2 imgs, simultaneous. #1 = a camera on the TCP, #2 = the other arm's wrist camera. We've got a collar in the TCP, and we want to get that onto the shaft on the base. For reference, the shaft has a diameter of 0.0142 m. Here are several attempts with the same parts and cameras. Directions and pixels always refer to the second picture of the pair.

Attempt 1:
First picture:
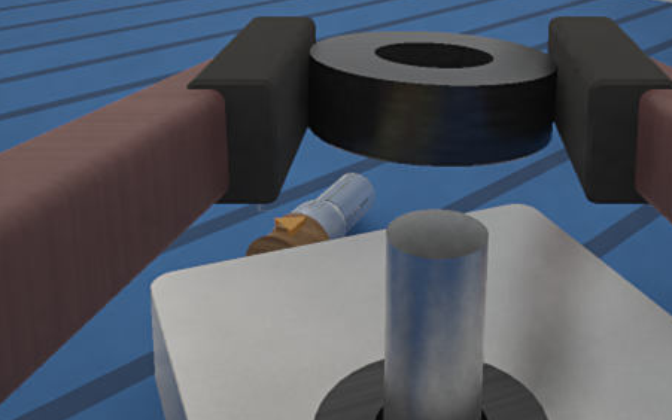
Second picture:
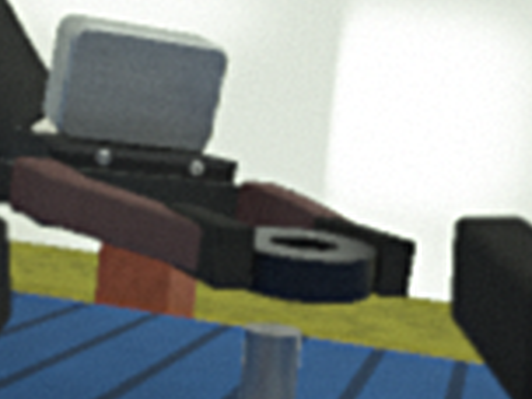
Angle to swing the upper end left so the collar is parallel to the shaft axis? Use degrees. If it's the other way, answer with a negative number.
0

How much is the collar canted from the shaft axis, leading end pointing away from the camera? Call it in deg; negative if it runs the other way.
5

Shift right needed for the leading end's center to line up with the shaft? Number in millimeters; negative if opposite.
-5.1
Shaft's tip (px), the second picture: (273, 329)
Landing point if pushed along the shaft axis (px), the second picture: (293, 336)

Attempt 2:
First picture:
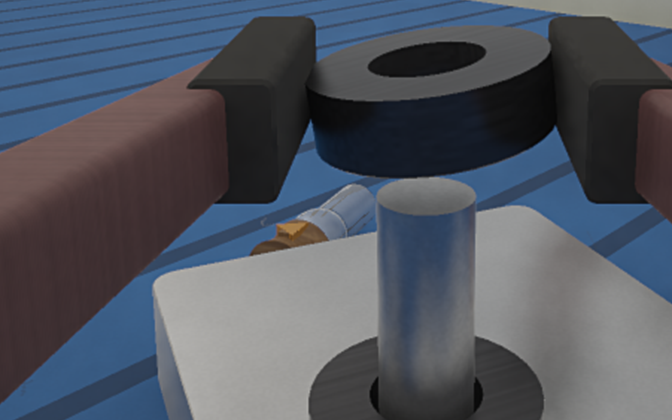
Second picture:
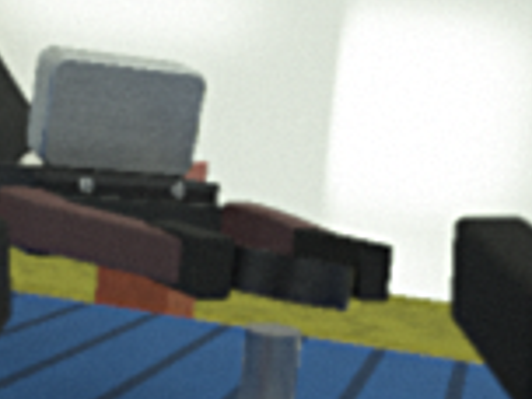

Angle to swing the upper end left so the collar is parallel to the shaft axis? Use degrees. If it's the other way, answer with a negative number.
5

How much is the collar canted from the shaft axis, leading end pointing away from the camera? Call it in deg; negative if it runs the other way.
-6

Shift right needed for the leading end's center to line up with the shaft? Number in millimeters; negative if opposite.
-0.2
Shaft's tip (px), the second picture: (273, 329)
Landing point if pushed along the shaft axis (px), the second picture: (274, 332)

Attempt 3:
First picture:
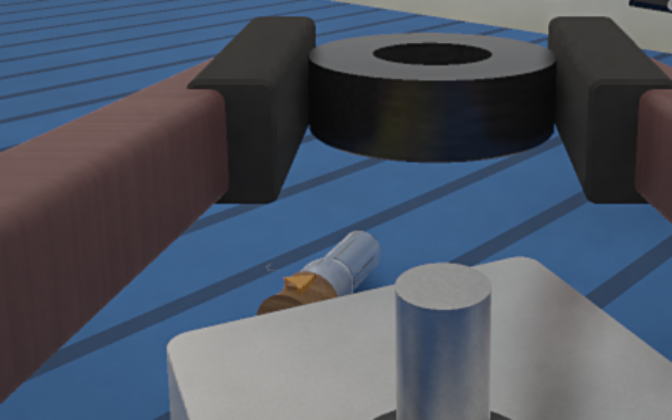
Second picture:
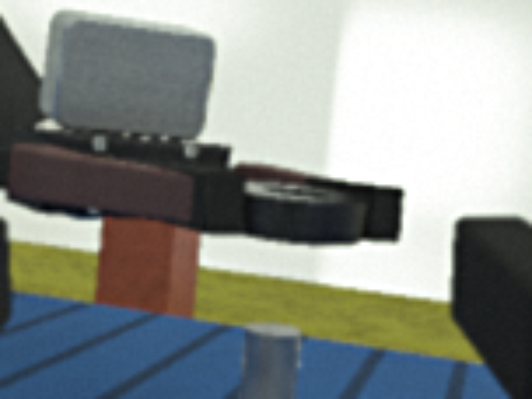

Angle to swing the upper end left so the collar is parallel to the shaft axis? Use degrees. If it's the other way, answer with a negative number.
0

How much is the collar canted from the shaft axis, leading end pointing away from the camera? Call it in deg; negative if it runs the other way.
2

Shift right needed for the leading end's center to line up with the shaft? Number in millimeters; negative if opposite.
-1.8
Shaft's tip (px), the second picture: (273, 329)
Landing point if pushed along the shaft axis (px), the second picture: (281, 330)

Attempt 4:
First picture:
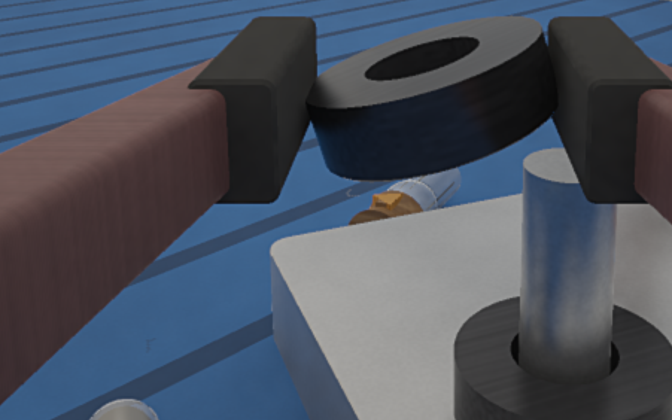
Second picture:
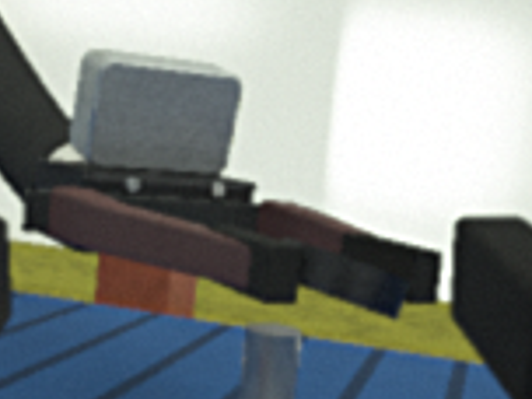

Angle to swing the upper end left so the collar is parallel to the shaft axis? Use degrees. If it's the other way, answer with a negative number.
13

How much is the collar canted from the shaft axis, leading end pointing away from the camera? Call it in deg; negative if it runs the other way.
-9

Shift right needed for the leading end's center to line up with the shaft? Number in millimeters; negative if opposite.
-14.3
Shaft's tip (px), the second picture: (273, 329)
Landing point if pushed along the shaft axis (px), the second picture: (330, 325)
